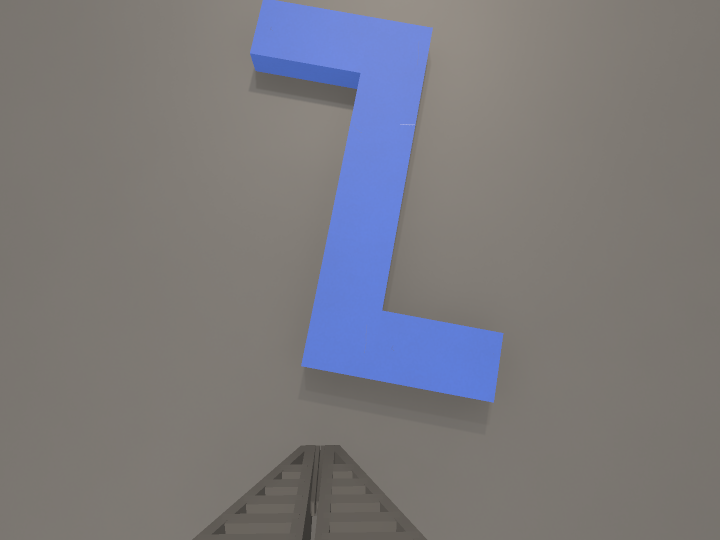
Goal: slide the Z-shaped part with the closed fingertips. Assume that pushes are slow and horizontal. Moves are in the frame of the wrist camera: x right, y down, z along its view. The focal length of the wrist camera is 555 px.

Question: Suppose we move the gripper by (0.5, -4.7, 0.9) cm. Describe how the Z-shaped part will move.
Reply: It slides along with almost no turn.

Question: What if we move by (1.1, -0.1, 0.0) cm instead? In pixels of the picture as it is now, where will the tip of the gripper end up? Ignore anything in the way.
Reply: (357, 447)
